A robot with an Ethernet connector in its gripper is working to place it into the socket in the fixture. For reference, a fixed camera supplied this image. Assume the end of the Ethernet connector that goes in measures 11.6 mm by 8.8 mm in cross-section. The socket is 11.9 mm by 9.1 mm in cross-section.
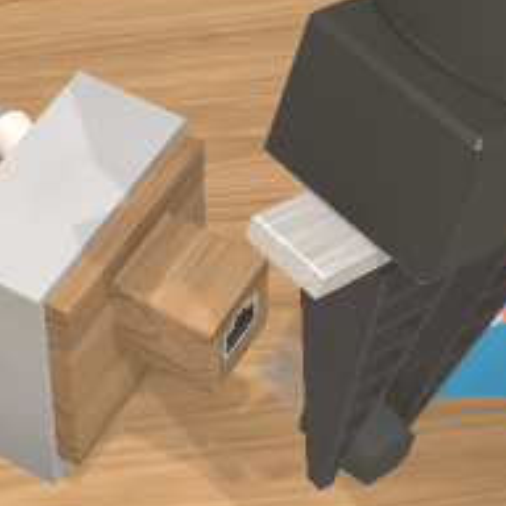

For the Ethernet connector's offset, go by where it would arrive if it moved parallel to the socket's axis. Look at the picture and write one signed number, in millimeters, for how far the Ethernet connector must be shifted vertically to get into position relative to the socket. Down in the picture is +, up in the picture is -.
-2.0 mm
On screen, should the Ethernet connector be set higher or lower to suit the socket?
higher
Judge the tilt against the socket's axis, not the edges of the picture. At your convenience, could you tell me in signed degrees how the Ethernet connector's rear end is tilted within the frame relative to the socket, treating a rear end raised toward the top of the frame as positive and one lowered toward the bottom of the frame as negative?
-15°
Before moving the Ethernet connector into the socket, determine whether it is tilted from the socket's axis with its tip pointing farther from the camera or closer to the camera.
farther
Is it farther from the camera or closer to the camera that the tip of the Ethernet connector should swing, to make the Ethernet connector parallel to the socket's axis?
closer
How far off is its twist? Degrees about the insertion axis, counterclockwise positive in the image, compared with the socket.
-18
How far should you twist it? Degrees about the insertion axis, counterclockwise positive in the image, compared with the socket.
+18
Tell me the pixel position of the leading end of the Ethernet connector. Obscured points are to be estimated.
[276, 355]
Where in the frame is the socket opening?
[240, 327]
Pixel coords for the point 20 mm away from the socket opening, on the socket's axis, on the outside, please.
[320, 367]
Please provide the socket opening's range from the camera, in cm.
50.7 cm
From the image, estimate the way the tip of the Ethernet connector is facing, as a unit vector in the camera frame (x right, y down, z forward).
[-0.66, -0.53, 0.54]
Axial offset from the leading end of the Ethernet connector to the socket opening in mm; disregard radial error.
10.1 mm
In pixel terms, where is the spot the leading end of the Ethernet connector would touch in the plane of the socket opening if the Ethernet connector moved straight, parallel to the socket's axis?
[236, 336]
